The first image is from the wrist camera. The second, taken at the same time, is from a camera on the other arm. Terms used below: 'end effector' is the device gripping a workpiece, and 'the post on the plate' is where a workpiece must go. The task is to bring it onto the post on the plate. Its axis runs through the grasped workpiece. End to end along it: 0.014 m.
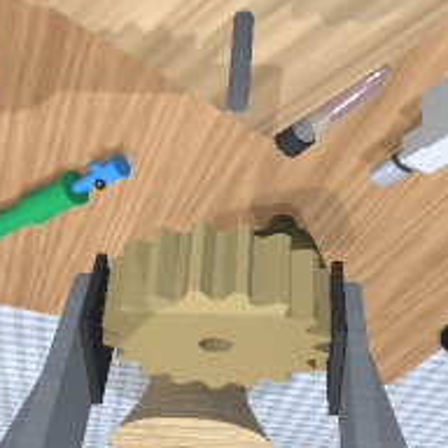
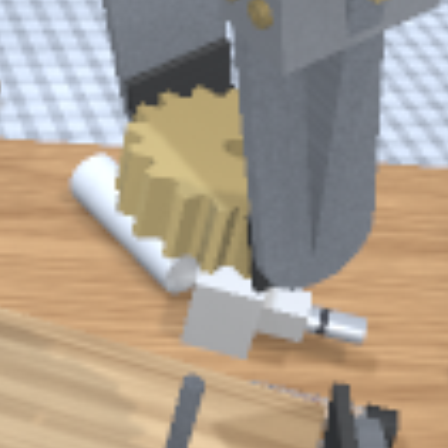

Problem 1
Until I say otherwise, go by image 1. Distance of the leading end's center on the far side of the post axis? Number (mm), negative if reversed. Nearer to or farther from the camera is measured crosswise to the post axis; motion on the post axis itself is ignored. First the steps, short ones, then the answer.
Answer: Image 1: leading end at [220, 280], post at [237, 104]
Image 2: leading end at [225, 208], post at [194, 382]
Let g be the gap along the axis, d the offset away from image 1's camera, and s the offset to the right in image 1
s ≈ -0.9 mm
In image 1 it looks 34.1 mm out along the axis: 0.76 g + 0.65 d = 34.1
In image 2 it looks -3.1 mm across the axis (right is positive): 0.81 d - 0.59 s = -3.1
Solving: g = 48.7 mm, d = -4.5 mm
Final answer: -4.5
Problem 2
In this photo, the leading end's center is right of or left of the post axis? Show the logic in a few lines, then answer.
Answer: Leading end at [220, 280], post at [237, 104]
Gap along the axis ≈ 49.0 mm
Pushed straight on, it lands at [234, 91]
Its miss has a component of 3.8 px left
Scale that way ≈ 4.37 px/mm
Offset = 3.8 / 4.37 = 0.9 mm
Final answer: left
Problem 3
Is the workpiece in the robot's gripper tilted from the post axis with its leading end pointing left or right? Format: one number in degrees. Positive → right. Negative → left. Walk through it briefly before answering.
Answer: Leading end at [220, 280]
10 mm back along its center line: [217, 326]
If it were straight, that would be at [216, 326]
The difference has a component of 0.5 px right
At about 5.3 px/mm, that's 0.5 / 5.3 = 0.1 mm
Its back end leans asin(0.1 / 10) = 1° that way, so its leading end points left
Final answer: -1
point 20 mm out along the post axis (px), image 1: [232, 174]
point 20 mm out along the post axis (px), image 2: [213, 314]
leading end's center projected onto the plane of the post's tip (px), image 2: [177, 388]
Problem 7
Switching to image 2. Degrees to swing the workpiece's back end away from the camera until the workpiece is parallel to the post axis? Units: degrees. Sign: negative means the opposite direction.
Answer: -1
